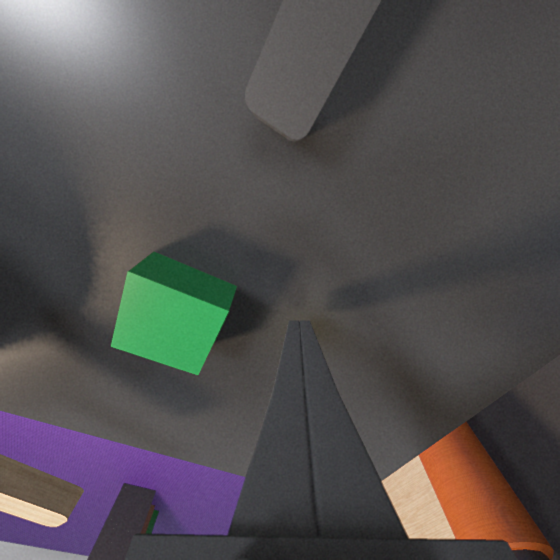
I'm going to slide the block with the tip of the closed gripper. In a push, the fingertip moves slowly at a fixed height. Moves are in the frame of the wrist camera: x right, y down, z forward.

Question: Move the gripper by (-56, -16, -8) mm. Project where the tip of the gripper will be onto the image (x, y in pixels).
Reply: (190, 300)

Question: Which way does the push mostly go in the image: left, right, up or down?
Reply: left

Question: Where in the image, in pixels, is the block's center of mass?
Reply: (176, 315)

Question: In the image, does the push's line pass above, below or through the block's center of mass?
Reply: Above it

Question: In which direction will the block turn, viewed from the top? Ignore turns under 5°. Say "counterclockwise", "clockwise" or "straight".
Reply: counterclockwise
